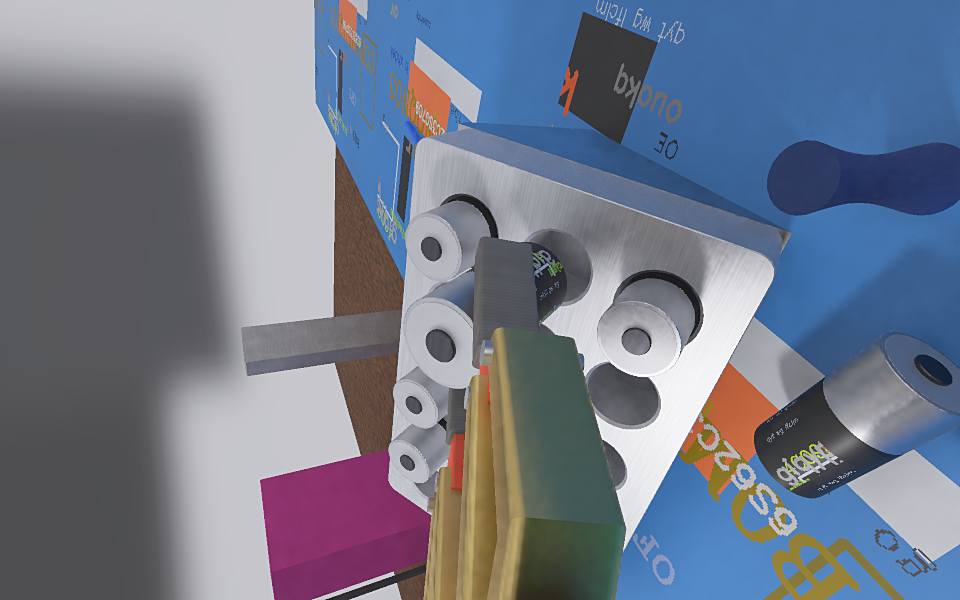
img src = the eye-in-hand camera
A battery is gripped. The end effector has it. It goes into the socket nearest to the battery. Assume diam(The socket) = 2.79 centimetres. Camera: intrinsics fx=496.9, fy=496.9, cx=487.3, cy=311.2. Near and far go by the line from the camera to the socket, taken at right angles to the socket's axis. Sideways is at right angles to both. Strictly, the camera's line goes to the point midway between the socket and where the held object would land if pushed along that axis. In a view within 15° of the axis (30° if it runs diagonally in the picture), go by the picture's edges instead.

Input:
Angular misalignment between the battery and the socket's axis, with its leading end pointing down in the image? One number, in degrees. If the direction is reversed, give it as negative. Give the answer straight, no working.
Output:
1

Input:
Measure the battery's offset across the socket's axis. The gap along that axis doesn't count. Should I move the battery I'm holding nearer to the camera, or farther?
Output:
I should move it farther.

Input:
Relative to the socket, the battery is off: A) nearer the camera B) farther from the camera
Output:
A

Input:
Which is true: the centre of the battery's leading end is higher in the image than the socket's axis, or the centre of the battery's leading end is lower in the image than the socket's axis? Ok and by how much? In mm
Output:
2 mm higher
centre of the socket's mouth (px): (553, 268)
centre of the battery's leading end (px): (531, 279)
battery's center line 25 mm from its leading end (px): (492, 307)
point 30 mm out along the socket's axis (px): (514, 299)
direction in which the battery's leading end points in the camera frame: [0.52, -0.38, 0.76]
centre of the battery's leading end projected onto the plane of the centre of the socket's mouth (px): (557, 258)
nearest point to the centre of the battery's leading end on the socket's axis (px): (527, 289)
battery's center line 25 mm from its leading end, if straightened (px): (492, 309)
